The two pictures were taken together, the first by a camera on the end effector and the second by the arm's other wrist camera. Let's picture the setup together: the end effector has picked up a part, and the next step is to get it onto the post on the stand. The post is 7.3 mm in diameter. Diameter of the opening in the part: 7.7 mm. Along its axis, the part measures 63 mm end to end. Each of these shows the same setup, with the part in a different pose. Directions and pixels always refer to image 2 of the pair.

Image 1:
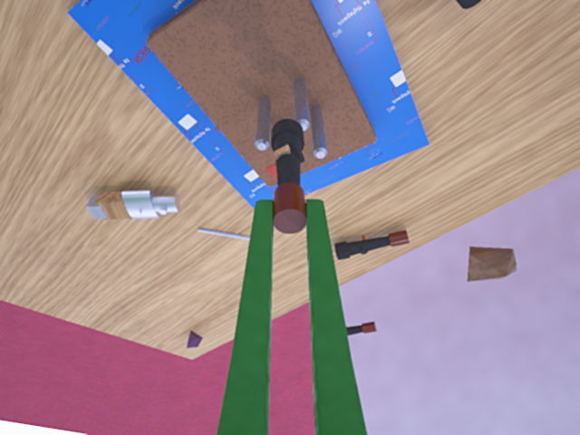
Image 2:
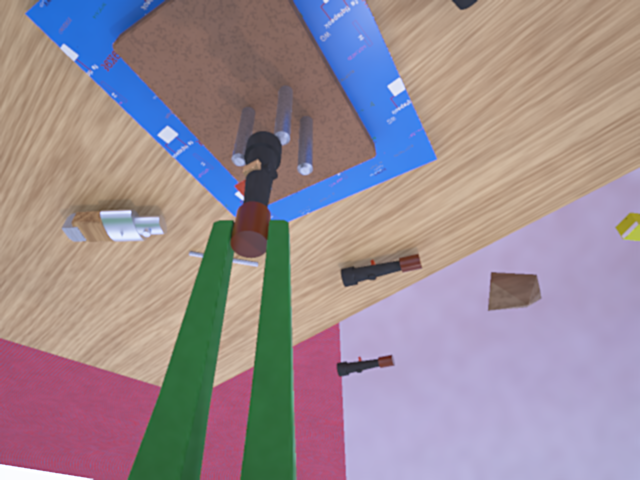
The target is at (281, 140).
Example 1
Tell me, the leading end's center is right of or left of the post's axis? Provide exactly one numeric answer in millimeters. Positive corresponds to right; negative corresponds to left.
-7.1
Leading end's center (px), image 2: (264, 146)

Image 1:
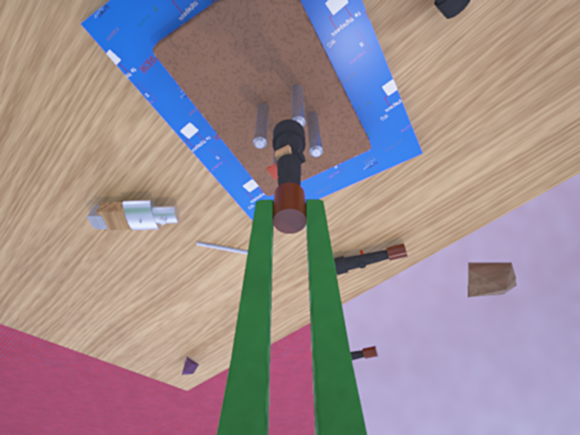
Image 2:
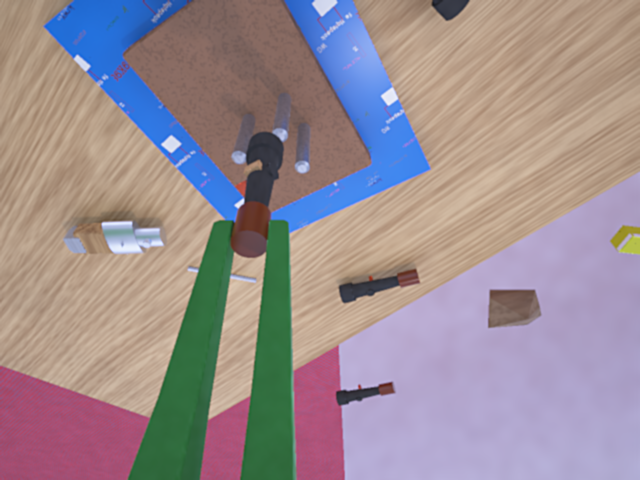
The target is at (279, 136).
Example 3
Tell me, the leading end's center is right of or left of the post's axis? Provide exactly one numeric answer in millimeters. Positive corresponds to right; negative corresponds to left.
-5.2
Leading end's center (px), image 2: (266, 147)

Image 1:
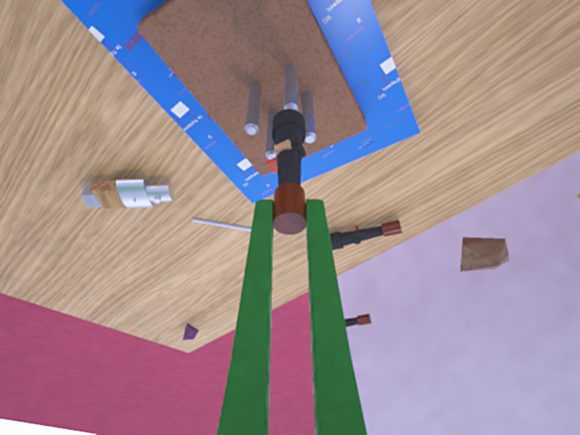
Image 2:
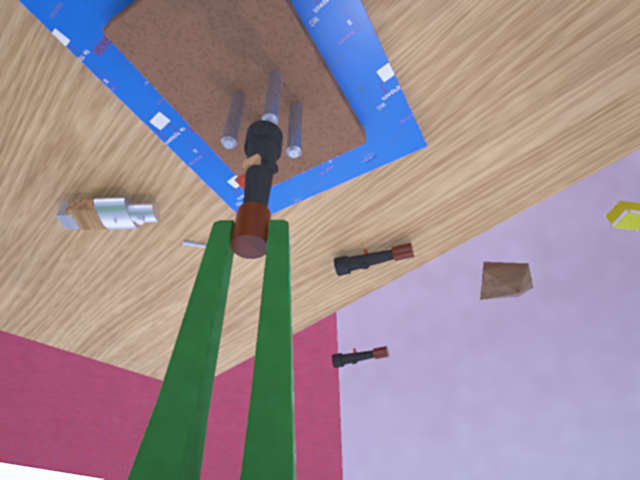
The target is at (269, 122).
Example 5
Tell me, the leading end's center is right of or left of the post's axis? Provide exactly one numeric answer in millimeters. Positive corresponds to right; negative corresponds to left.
-1.3
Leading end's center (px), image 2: (264, 135)

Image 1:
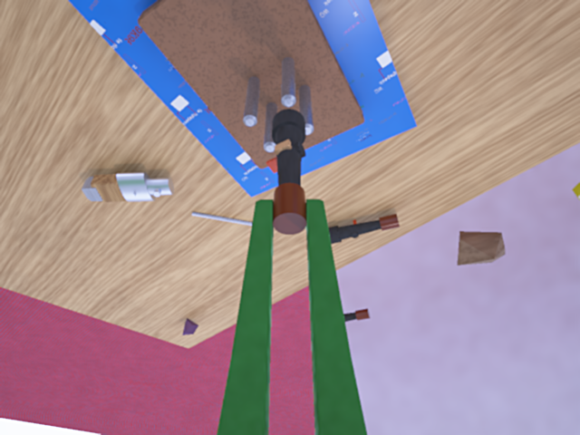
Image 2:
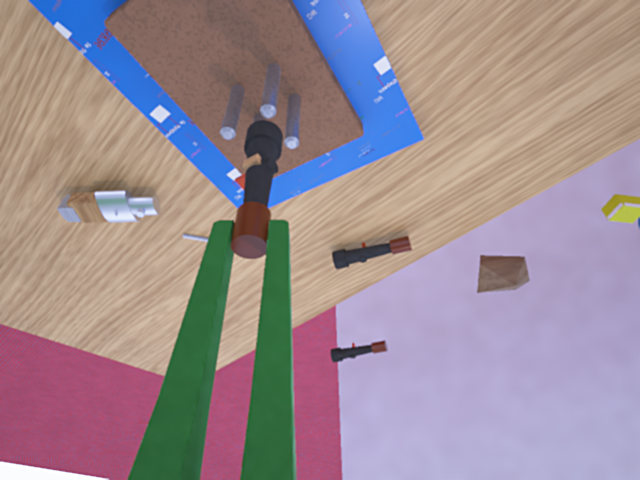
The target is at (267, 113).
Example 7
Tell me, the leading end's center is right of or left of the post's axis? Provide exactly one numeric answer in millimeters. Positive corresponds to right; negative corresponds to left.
0.0
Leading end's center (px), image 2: (264, 135)

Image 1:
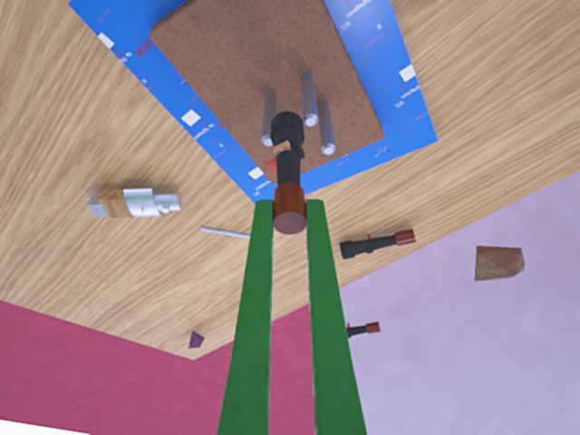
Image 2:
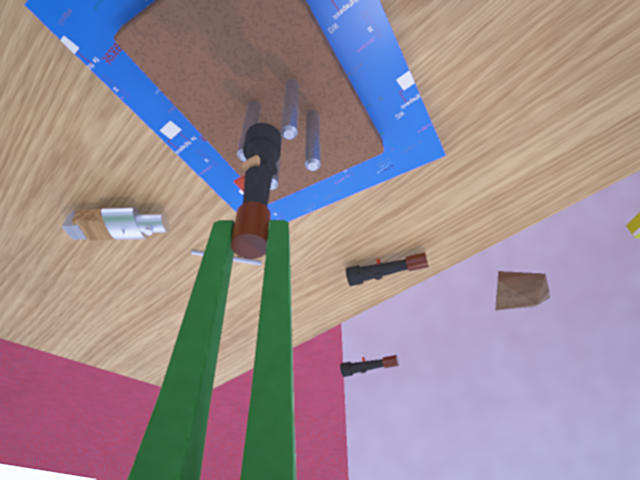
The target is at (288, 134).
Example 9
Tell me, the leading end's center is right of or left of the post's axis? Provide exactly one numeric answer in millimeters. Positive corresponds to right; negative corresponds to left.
-10.7
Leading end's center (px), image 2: (263, 138)
